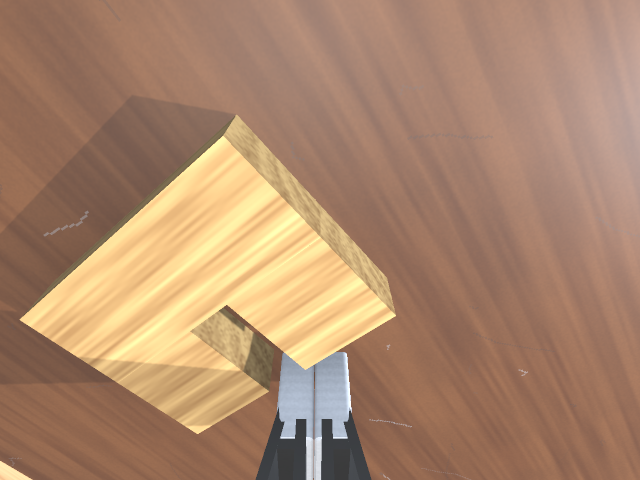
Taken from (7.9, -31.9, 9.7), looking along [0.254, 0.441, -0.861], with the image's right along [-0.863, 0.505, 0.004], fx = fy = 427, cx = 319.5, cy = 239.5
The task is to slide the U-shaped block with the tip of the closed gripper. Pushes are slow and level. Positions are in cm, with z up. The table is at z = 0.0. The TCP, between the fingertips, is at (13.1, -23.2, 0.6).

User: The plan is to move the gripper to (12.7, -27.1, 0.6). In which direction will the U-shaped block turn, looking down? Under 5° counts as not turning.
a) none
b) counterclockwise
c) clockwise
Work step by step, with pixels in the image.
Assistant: The push goes from (314, 374) to (252, 279).
In the image, it goes mostly up.
The center of mass is at (210, 294). Projected to the push's height, it's at (211, 289).
The push's line passes right of the center of mass.
Pushing up, right of the center of mass, turns it counterclockwise.
Answer: b

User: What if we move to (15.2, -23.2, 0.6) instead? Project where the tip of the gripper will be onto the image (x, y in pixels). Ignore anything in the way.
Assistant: (257, 398)
